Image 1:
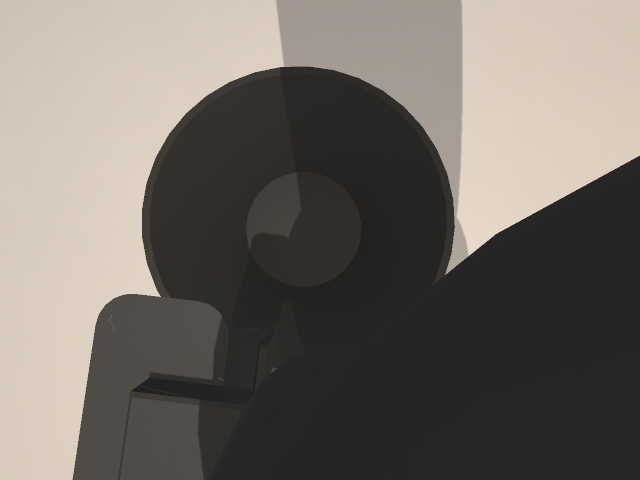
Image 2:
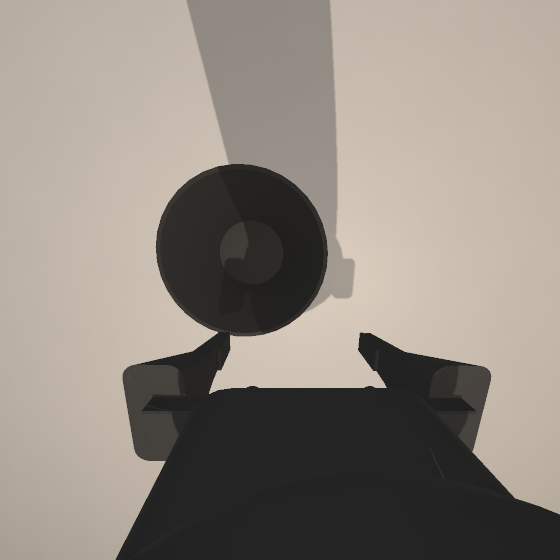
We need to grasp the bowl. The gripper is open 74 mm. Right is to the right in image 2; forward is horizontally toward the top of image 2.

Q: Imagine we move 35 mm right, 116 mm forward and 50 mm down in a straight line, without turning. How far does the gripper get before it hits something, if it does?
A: All the way
